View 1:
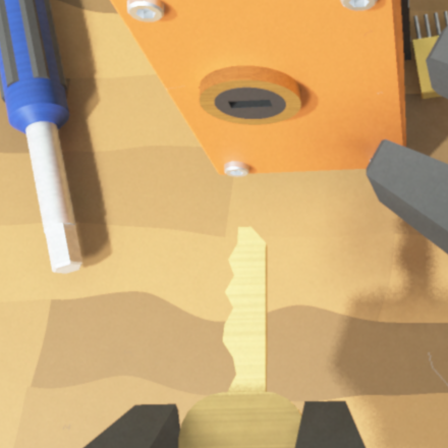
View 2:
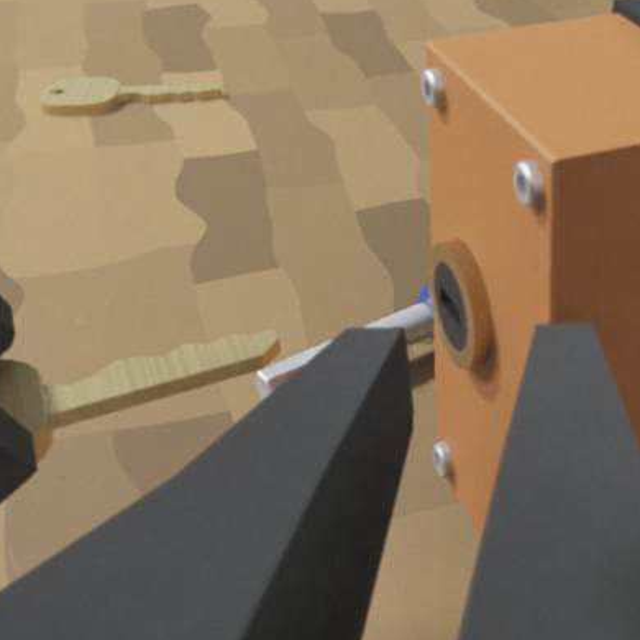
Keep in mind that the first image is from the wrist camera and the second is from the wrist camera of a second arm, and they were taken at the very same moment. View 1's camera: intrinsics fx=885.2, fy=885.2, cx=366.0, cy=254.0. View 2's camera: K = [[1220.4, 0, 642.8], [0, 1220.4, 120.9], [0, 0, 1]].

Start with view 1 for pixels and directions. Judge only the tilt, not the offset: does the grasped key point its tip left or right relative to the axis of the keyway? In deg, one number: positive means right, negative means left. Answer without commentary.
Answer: -1
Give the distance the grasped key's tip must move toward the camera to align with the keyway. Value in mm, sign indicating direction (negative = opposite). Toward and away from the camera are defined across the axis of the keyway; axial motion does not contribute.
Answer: -1.2
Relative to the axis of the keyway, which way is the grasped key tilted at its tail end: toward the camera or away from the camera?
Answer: Away
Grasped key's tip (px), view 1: (245, 228)
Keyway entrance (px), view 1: (250, 103)
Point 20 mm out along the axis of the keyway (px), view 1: (248, 204)
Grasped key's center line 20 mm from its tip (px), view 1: (244, 340)
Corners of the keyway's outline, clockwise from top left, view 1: (227, 101), (269, 99), (272, 106), (231, 108)
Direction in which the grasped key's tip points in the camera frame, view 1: [-0.03, -0.97, 0.25]
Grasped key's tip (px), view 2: (277, 340)
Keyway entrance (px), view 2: (450, 306)
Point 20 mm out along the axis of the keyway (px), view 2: (315, 339)
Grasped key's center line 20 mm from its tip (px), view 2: (123, 383)
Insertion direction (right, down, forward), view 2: [0.87, -0.16, 0.46]
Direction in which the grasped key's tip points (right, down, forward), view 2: [0.87, -0.20, 0.45]
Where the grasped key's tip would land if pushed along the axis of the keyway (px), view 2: (450, 298)
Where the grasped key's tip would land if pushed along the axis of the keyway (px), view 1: (248, 100)
